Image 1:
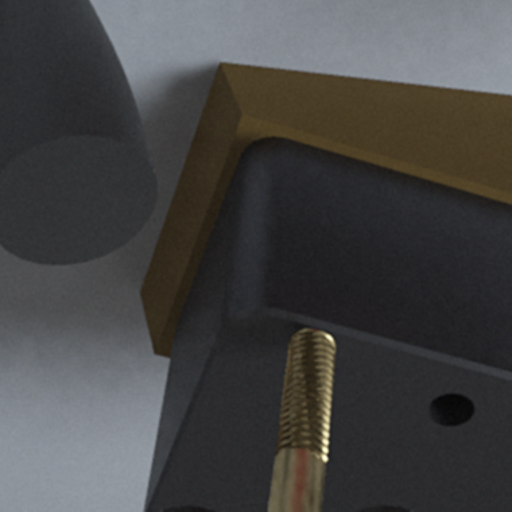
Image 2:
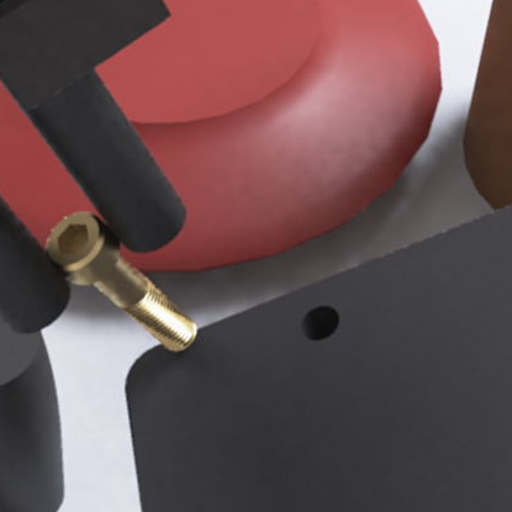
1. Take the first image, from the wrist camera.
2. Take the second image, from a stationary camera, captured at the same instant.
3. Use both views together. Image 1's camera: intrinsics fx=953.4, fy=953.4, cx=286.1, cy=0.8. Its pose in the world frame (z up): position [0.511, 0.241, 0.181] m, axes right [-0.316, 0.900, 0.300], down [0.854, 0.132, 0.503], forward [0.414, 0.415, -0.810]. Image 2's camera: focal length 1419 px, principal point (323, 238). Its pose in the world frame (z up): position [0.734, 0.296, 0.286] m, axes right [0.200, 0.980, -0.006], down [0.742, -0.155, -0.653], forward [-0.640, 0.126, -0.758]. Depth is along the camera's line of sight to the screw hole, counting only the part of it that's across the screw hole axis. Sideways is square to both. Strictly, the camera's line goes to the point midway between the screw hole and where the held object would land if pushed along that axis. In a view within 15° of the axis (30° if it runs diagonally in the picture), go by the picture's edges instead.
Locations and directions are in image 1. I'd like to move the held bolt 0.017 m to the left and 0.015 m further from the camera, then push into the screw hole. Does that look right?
Not yet. That move goes the wrong way. Tilt the held bolt's back end 5° to the right and 5° nearer to the camera, pivoting on its tip. Shift the held bolt 0.017 m to the right and 0.015 m further from the camera. Then guide it straight in.
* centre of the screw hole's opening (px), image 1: (451, 410)
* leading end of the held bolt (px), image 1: (312, 343)
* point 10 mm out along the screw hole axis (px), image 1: (461, 475)
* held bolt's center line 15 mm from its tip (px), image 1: (301, 450)
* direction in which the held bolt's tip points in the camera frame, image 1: [0.11, -0.51, 0.85]
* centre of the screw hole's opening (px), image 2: (320, 323)
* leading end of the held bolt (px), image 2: (180, 334)
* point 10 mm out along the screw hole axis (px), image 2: (297, 288)
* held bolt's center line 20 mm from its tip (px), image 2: (119, 280)
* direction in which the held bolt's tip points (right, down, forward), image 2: [0.36, 0.45, 0.82]
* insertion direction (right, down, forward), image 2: [0.34, 0.56, 0.76]
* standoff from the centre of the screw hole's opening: 0.002 m
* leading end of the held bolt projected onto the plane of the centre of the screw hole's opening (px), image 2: (184, 340)
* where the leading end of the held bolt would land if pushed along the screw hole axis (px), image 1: (312, 333)
